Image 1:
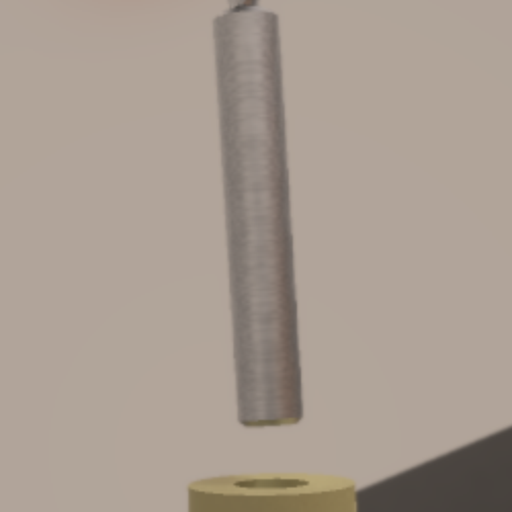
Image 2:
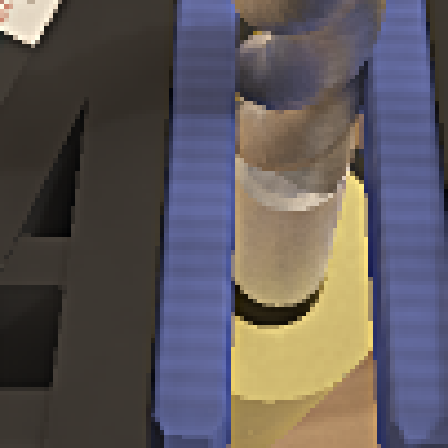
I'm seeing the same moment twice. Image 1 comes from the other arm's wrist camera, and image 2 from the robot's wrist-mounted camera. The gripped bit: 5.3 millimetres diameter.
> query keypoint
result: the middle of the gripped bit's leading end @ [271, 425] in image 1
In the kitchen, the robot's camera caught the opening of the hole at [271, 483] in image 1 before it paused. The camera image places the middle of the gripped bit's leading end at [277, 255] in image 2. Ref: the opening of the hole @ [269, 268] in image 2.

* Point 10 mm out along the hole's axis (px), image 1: [269, 359]
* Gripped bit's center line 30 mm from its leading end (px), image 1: [247, 46]
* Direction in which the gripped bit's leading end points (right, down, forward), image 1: [0.06, 1.00, 0.05]
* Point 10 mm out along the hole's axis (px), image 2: [285, 241]
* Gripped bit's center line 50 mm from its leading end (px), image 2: [300, 65]
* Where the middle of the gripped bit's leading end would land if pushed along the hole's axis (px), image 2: [270, 267]
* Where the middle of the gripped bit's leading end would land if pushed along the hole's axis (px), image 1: [272, 483]
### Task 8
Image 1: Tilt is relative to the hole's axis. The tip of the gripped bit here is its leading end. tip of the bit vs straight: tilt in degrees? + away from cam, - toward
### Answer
-3°
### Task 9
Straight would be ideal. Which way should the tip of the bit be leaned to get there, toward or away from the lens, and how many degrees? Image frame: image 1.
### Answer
Away from the lens, 3°
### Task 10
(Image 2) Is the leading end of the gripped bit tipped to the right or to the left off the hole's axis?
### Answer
Right
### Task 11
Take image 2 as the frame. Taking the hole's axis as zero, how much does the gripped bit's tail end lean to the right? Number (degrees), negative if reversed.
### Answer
-4
